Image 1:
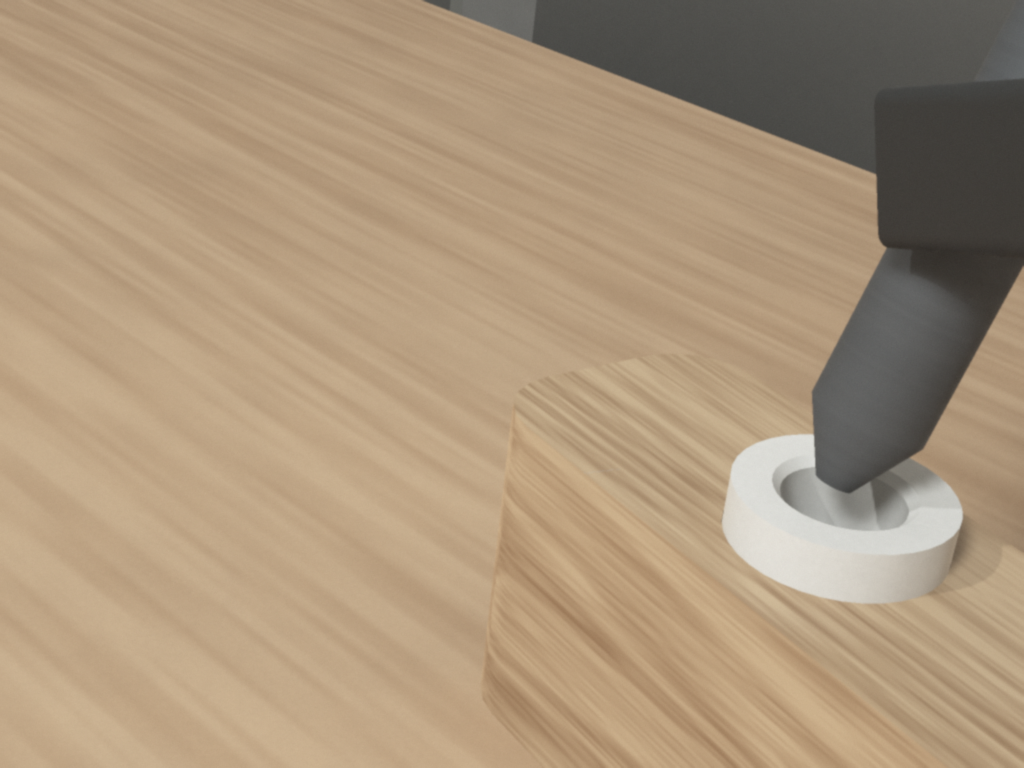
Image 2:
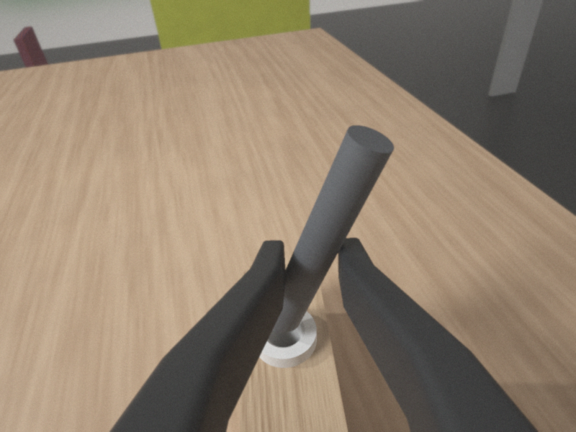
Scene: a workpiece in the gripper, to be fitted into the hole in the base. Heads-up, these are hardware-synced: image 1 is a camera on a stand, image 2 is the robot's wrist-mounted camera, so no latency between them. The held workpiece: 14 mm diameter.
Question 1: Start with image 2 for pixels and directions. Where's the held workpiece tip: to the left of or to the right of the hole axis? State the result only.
Left

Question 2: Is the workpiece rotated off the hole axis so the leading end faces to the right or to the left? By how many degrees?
Left, 20.4°

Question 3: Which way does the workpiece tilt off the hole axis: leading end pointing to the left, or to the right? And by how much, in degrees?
Left, 20.4°

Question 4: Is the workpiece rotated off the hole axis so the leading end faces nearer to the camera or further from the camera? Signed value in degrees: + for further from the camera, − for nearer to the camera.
3.0
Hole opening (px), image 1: (845, 491)
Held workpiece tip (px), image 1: (833, 482)
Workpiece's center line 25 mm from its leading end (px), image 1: (937, 289)
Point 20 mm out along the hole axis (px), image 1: (880, 336)
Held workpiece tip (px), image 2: (277, 328)
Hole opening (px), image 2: (284, 330)
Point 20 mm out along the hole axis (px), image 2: (281, 299)
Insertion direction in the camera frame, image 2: [0.05, 0.78, 0.63]
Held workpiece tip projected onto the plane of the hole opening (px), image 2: (278, 331)
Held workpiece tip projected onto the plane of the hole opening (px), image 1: (830, 496)
